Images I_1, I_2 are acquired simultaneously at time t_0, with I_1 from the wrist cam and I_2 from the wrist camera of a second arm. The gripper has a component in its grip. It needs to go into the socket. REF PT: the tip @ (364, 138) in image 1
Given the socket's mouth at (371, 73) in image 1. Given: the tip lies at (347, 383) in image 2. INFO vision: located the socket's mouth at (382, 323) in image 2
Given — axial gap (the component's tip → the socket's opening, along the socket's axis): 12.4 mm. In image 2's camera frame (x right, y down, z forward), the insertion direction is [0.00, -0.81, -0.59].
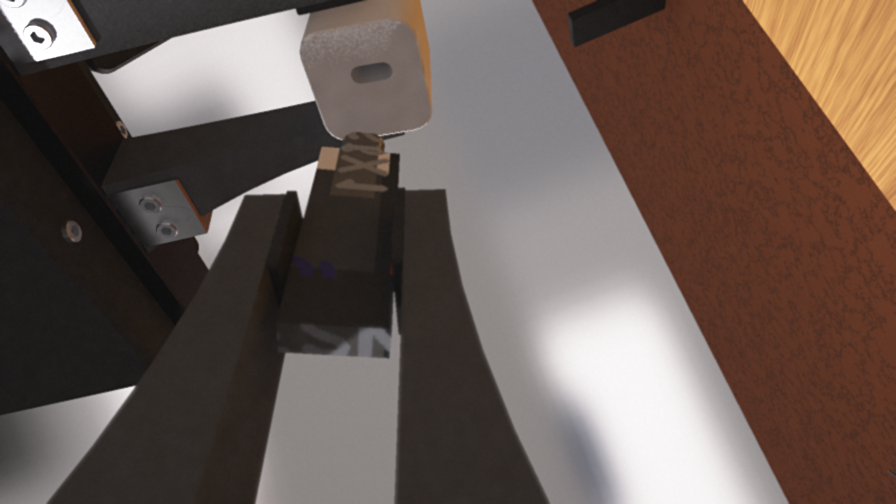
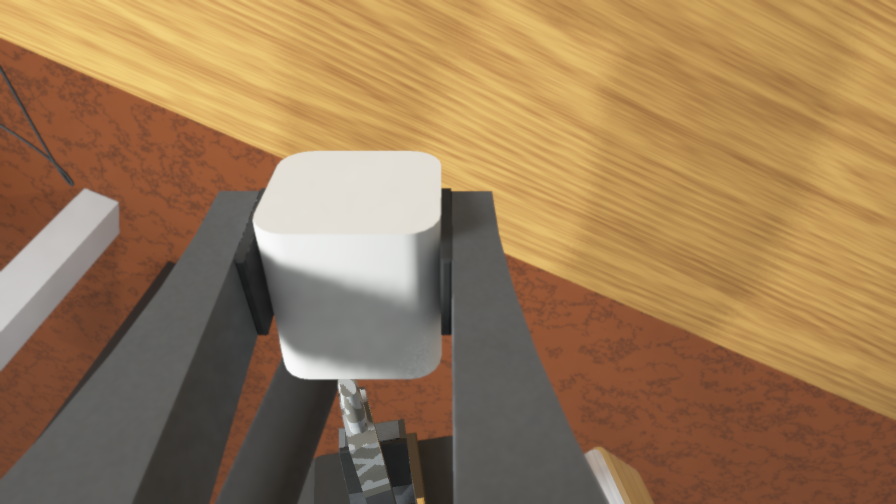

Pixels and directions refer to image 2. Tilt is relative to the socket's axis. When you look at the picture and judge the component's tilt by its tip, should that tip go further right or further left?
The tip should go further right.

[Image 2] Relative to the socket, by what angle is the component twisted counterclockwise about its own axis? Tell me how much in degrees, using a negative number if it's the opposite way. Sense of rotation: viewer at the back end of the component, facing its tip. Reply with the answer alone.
-16.6

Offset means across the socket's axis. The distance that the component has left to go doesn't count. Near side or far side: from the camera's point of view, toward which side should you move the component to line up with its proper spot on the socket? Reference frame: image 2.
Far side

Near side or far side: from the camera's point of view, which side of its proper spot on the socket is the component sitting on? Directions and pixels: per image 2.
Near side

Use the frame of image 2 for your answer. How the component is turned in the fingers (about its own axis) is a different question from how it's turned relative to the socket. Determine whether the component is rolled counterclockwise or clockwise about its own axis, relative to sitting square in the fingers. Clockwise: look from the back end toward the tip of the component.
Clockwise

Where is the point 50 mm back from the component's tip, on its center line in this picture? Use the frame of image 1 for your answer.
(337, 321)

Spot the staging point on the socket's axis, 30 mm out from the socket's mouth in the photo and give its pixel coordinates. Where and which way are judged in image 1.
(362, 161)

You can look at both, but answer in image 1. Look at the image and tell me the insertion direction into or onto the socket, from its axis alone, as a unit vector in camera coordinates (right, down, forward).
[-0.04, -0.70, 0.72]

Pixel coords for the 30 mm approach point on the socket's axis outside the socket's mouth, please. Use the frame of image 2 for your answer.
(391, 434)

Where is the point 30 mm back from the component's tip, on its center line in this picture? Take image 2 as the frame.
(375, 479)

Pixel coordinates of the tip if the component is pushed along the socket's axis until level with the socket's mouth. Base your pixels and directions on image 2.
(340, 333)

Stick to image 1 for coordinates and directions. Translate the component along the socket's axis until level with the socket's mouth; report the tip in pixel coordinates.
(367, 105)

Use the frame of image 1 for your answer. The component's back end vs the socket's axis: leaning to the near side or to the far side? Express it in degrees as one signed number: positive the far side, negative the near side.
-5.9

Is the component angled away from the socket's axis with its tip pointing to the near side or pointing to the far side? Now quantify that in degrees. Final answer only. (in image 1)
Far side, 5.9°
